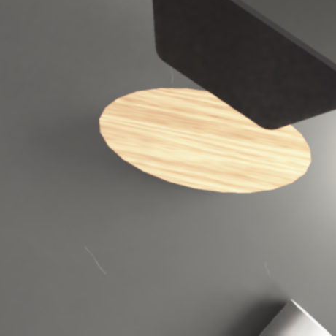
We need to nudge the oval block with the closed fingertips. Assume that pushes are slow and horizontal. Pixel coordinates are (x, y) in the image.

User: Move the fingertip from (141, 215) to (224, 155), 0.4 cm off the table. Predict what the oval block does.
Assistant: It slides, and turns counterclockwise by about 25° (seen from above).
